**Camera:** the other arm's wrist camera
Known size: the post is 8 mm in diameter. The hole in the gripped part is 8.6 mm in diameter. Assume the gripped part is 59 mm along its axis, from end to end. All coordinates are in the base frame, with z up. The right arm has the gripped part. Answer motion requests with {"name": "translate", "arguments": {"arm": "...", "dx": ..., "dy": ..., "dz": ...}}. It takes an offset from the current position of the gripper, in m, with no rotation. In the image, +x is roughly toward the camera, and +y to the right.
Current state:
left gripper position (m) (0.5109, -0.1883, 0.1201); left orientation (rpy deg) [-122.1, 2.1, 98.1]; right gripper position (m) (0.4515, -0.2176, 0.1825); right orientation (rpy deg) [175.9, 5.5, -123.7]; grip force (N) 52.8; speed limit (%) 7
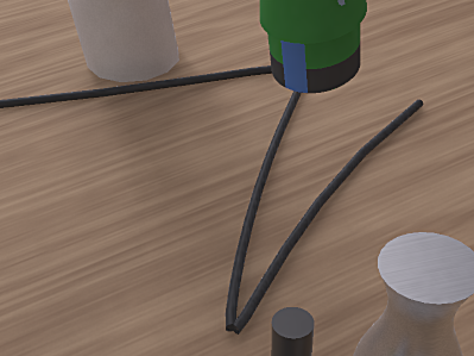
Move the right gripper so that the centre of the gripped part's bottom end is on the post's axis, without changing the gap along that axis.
{"name": "translate", "arguments": {"arm": "right", "dx": 0.0020, "dy": -0.0015, "dz": 0.0000}}

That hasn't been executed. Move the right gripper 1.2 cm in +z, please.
{"name": "translate", "arguments": {"arm": "right", "dx": 0.0000, "dy": 0.0000, "dz": 0.0120}}
